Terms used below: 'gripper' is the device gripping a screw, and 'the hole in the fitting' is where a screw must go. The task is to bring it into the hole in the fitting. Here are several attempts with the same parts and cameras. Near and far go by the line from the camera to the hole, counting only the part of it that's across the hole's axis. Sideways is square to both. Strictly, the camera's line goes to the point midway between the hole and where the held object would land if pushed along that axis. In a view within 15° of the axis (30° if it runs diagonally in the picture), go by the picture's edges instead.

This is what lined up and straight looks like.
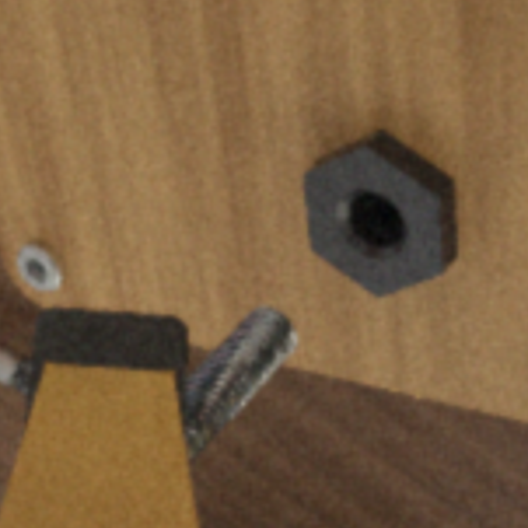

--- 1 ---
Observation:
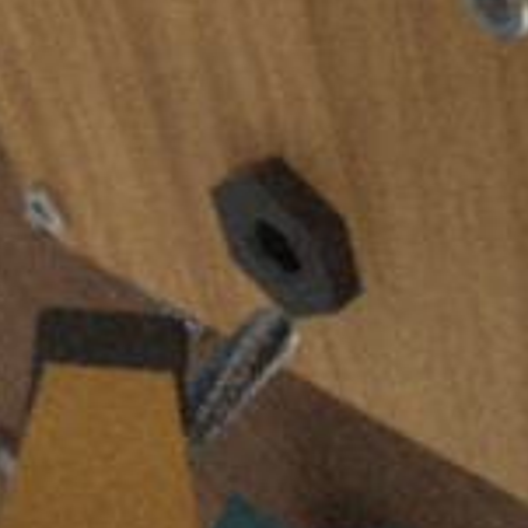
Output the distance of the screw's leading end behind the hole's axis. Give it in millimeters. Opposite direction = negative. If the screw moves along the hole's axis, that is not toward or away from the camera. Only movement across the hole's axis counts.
-0.1
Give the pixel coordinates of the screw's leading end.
(273, 329)

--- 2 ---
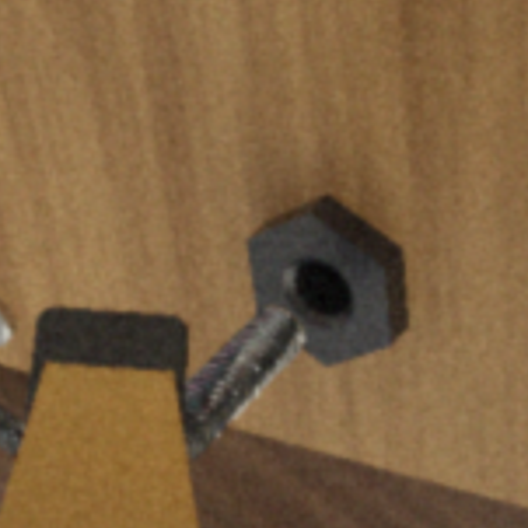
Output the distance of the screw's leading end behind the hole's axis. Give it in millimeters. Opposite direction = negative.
-0.2
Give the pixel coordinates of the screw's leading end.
(280, 329)

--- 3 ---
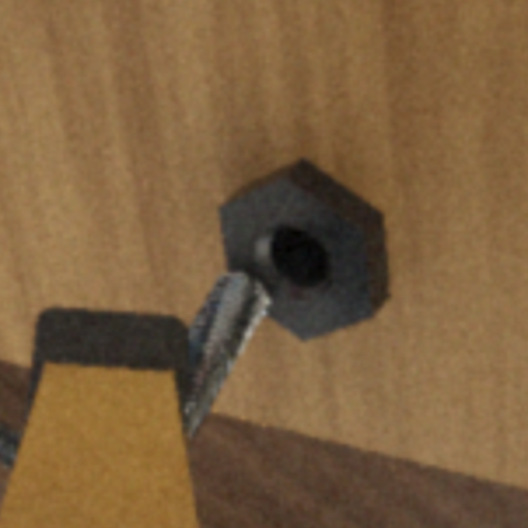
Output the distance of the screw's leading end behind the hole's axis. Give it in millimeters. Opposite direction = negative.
+5.0
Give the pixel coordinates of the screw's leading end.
(241, 293)

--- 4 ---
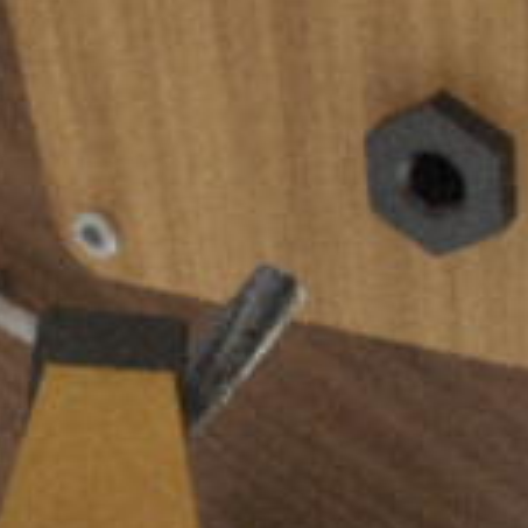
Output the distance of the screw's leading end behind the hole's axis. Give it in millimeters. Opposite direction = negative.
-2.4
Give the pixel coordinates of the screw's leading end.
(279, 284)

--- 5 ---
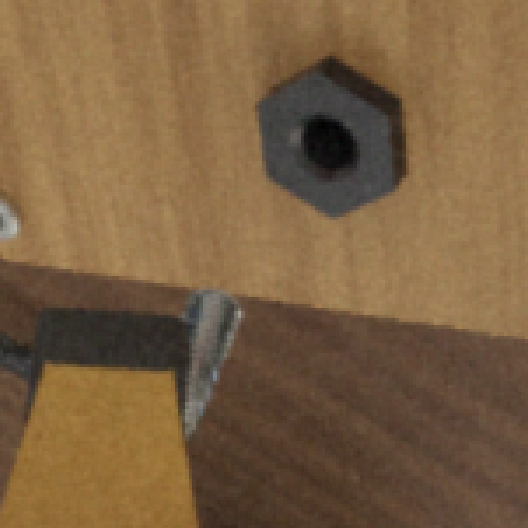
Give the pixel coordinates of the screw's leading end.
(214, 309)

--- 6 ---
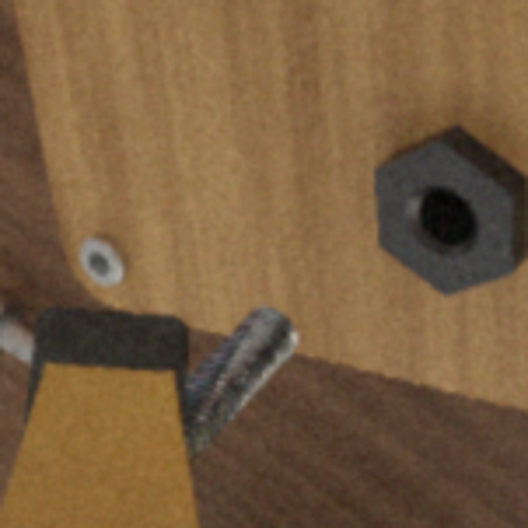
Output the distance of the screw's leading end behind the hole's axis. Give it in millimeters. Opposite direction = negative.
+2.7
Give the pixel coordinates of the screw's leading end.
(273, 329)

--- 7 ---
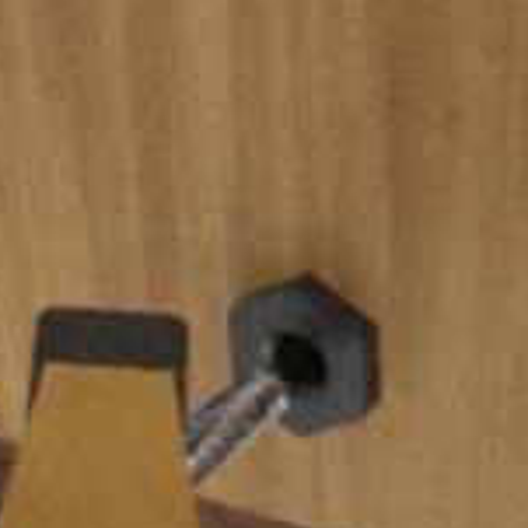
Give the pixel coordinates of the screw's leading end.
(262, 395)
